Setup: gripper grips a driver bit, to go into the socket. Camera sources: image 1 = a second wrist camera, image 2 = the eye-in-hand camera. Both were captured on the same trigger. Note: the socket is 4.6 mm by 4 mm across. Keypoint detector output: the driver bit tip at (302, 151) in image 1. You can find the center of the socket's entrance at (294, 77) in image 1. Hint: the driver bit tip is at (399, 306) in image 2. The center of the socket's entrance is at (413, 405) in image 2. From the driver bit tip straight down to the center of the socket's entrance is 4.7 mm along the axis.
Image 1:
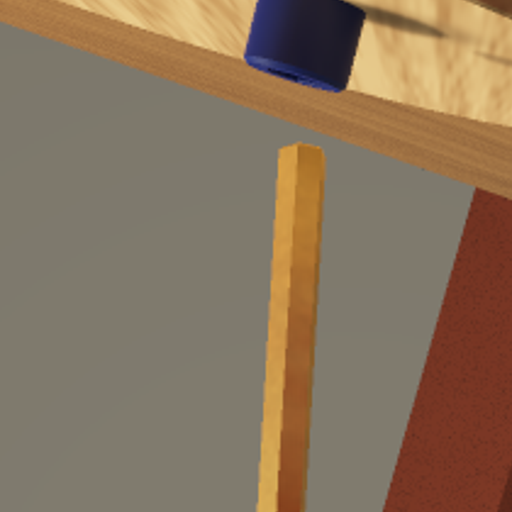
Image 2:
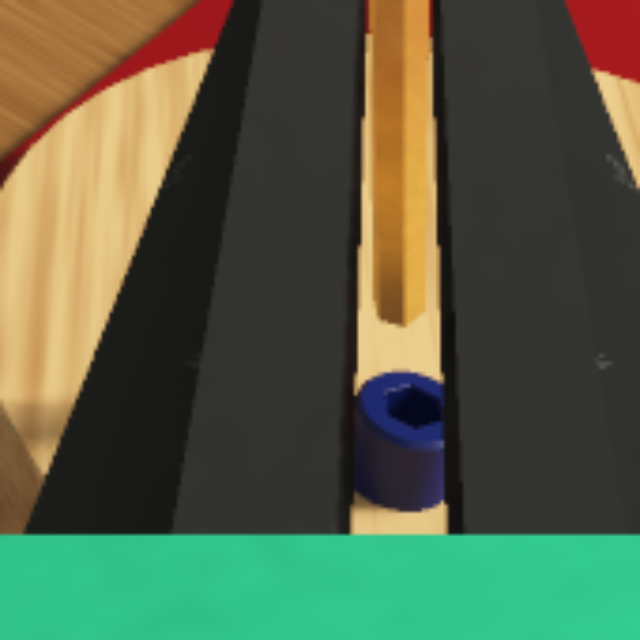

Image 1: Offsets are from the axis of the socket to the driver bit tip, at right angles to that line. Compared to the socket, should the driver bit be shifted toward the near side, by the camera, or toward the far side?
Toward the near side, 5 mm.

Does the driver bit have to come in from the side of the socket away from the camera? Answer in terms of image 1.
Yes

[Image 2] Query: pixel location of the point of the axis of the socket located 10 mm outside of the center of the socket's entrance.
(441, 290)

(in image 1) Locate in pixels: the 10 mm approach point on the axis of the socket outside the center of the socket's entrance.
(261, 208)

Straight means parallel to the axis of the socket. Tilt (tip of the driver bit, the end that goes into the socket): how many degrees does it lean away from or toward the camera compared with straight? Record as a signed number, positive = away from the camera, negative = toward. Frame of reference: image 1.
19°

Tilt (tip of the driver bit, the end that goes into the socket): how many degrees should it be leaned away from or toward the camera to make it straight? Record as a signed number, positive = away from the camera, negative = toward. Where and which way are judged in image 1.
-19°

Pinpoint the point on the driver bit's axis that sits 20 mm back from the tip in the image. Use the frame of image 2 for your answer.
(399, 129)

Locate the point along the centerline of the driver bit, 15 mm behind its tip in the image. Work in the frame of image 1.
(292, 334)

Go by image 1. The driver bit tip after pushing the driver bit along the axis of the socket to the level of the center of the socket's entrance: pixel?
(318, 90)

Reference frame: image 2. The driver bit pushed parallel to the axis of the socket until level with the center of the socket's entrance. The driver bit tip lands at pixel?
(386, 359)

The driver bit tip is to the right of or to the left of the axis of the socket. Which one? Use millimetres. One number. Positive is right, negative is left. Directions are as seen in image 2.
-3

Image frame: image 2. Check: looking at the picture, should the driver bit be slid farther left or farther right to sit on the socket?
Farther right

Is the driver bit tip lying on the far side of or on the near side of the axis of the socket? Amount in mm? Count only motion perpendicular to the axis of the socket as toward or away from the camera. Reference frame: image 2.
4 mm to the far side

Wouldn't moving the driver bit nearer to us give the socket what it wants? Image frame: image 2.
Yes
